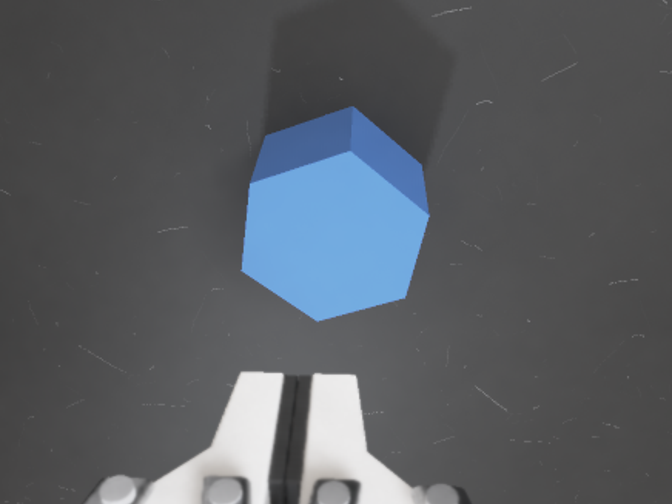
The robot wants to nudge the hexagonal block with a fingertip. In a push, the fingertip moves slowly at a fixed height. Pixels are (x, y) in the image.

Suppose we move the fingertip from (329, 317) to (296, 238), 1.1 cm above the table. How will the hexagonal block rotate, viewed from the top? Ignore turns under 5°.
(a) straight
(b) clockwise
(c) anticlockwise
b
